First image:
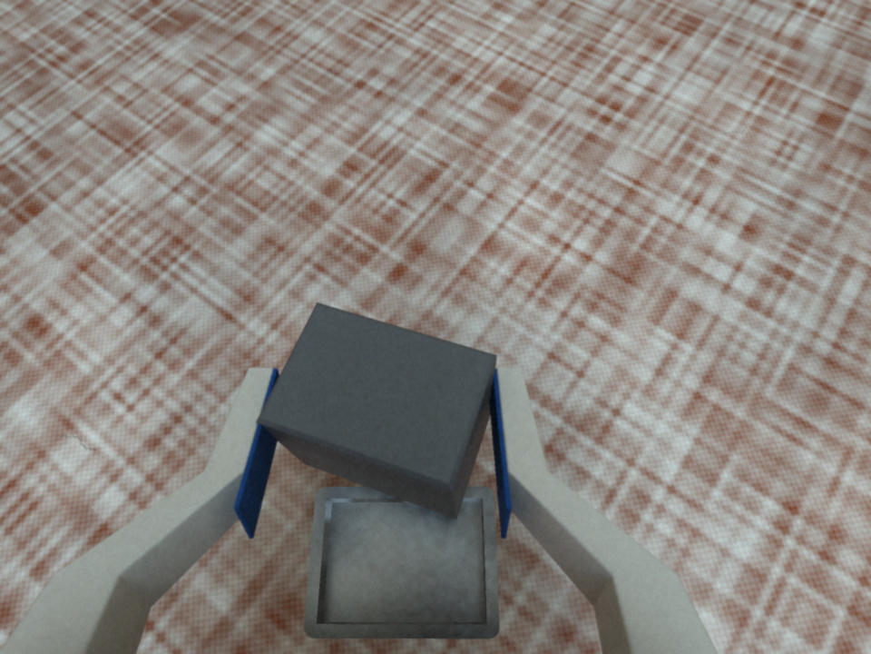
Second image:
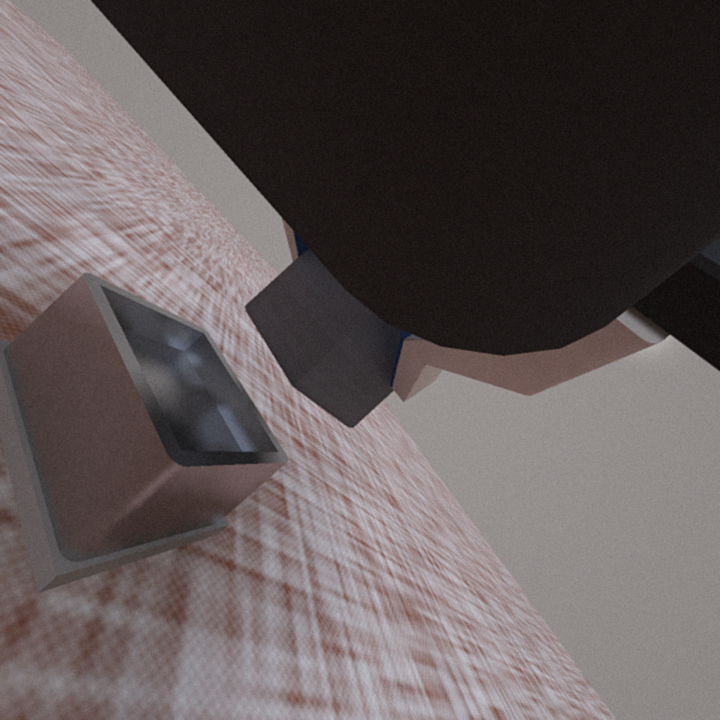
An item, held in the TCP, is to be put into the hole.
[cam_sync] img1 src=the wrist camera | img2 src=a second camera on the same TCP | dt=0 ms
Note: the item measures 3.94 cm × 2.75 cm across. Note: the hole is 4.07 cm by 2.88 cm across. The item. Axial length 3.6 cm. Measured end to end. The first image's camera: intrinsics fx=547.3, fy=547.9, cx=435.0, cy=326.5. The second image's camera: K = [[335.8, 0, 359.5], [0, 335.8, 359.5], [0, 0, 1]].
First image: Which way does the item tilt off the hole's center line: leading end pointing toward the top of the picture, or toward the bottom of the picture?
Down
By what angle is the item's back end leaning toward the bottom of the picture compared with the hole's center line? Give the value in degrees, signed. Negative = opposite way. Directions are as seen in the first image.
-2.4
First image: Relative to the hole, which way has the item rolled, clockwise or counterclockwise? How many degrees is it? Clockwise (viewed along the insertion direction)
19.5° clockwise
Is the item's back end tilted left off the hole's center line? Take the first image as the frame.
Yes
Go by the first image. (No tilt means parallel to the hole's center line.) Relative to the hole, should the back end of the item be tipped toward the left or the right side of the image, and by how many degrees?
Toward the right side, 1.9 degrees
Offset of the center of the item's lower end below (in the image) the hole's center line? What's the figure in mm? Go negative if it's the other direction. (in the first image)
-27
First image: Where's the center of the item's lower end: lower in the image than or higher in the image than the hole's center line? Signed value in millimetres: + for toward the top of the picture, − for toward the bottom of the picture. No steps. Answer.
27
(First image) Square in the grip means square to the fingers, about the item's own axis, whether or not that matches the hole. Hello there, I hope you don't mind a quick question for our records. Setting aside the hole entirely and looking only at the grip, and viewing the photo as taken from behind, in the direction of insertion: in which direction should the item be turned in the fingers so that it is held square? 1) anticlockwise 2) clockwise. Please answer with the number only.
1
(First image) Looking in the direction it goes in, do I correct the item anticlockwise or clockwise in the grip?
anticlockwise
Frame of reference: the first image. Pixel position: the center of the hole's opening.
x=402, y=558
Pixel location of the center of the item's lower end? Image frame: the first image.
x=399, y=438
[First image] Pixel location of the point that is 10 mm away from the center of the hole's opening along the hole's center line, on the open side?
x=399, y=557
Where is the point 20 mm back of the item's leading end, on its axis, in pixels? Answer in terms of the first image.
x=388, y=413
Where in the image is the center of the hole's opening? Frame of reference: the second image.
x=196, y=374
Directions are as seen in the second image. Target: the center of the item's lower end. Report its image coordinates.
x=294, y=367
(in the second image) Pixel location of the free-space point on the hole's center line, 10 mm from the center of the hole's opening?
x=230, y=343
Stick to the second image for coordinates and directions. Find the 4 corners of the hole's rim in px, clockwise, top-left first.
x=99, y=284, x=204, y=333, x=278, y=452, x=181, y=450
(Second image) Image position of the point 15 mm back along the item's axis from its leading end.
x=333, y=332
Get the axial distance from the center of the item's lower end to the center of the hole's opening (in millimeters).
12
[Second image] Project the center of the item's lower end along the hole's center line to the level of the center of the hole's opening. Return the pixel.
x=264, y=394
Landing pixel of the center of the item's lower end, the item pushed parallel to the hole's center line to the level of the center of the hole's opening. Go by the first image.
x=403, y=448
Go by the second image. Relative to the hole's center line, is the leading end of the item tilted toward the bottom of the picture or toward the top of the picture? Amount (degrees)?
0.3° down
